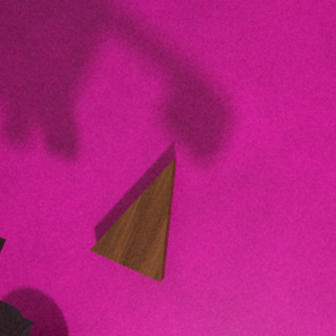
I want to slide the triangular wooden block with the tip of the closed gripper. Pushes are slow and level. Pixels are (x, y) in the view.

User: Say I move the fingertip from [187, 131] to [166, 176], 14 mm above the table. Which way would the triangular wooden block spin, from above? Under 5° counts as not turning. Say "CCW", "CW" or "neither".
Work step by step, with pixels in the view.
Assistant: In the view, it goes mostly down.
The center of mass is at [143, 229].
The push's line passes through the center of mass.
Pushing down, through the center of mass, slides it with almost no turn.
Answer: neither
